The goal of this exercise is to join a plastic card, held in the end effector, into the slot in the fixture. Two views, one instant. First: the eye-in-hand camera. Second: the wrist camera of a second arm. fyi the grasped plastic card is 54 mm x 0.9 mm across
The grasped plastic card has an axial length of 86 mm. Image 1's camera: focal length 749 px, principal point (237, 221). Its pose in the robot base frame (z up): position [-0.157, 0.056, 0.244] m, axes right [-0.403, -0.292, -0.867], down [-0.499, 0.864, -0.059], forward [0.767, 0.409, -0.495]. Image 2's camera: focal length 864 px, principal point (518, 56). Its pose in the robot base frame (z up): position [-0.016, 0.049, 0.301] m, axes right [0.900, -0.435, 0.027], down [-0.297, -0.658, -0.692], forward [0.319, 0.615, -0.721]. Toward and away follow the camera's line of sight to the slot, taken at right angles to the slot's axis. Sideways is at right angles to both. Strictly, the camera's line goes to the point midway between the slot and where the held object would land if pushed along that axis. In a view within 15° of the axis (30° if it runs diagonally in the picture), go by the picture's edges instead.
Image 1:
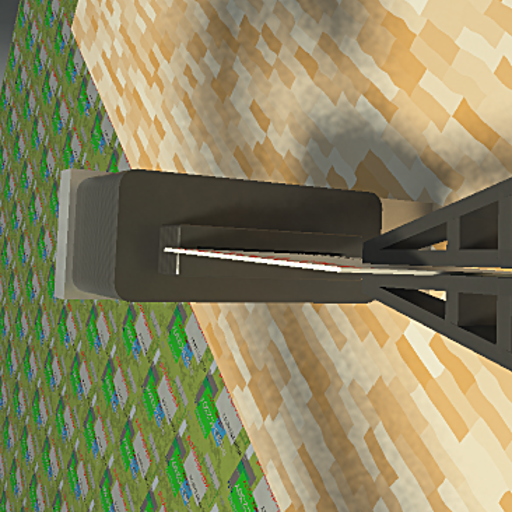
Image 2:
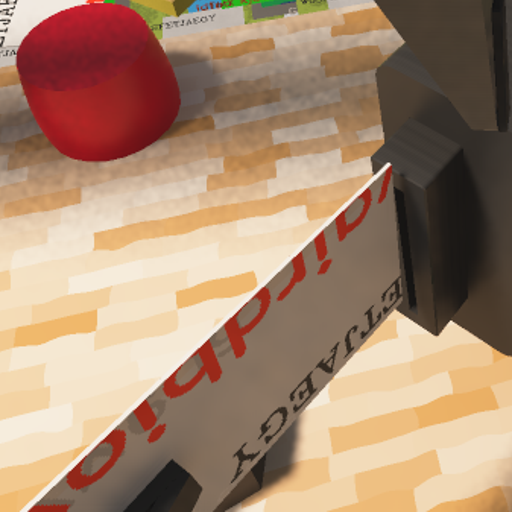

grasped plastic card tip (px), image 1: (248, 253)
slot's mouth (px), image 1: (277, 254)
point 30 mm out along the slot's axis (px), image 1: (336, 257)
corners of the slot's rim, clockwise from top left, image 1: (197, 246), (348, 253), (348, 261), (197, 255)
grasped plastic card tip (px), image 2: (396, 237)
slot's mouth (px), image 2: (406, 256)
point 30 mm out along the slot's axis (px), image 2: (321, 356)
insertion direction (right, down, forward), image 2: [0.55, -0.59, 0.59]
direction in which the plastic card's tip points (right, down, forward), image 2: [0.57, -0.55, 0.61]
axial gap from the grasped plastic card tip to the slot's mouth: 2.6 mm
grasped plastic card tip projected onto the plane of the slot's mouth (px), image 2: (403, 229)
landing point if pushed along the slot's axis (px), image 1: (243, 252)
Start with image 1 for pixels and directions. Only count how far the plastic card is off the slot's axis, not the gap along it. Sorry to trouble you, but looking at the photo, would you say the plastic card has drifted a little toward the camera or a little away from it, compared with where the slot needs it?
toward
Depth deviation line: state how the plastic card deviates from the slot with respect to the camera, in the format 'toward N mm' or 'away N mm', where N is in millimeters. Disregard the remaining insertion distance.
toward 12.1 mm
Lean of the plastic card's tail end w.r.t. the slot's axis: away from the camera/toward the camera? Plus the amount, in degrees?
toward, 2 degrees
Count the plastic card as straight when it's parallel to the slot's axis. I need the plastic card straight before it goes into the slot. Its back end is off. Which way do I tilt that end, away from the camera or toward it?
Away from the camera.
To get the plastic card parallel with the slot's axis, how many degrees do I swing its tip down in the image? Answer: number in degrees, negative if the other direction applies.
1
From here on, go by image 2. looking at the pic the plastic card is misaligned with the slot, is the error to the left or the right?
to the left
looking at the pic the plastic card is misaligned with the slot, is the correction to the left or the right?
to the right
